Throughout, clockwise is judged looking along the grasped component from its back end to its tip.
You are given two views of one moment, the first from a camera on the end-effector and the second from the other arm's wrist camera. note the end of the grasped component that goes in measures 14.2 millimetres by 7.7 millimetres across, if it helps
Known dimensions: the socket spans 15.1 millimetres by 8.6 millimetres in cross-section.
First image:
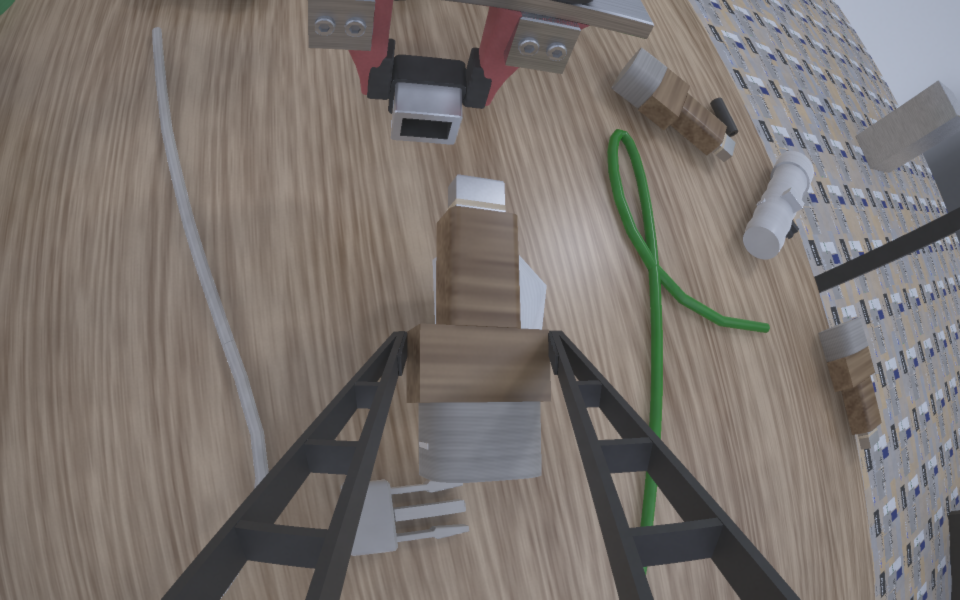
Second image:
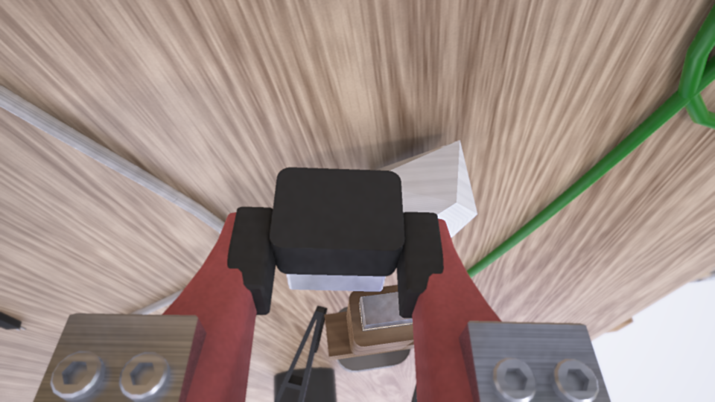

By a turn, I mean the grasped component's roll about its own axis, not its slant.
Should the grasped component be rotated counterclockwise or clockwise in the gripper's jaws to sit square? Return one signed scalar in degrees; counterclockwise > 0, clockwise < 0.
21
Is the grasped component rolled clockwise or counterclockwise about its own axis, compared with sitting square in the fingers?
clockwise
